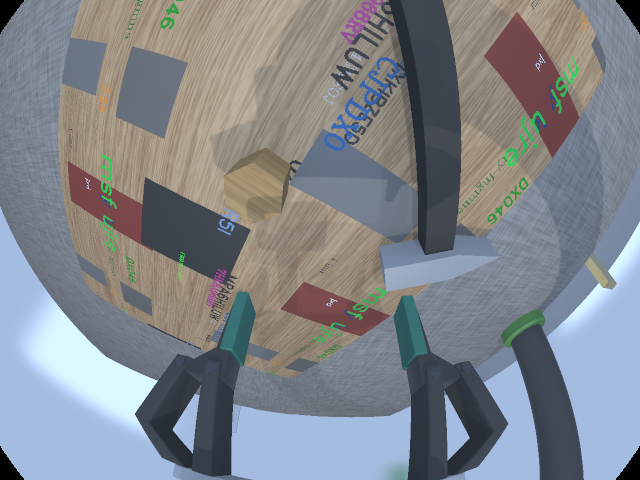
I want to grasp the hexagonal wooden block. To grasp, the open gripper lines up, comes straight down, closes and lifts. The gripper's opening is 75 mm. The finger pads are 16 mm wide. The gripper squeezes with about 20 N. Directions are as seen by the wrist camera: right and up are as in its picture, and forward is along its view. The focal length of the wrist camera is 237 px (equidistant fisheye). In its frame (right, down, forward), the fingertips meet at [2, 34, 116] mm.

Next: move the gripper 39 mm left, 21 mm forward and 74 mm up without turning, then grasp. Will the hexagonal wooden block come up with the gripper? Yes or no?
Yes

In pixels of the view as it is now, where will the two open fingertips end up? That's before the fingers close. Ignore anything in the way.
[205, 176] and [321, 172]

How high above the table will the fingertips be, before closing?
17 mm

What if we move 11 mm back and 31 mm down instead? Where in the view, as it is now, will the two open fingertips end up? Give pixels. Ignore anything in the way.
[251, 365] and [398, 368]

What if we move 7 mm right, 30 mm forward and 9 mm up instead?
[275, 278] and [392, 280]
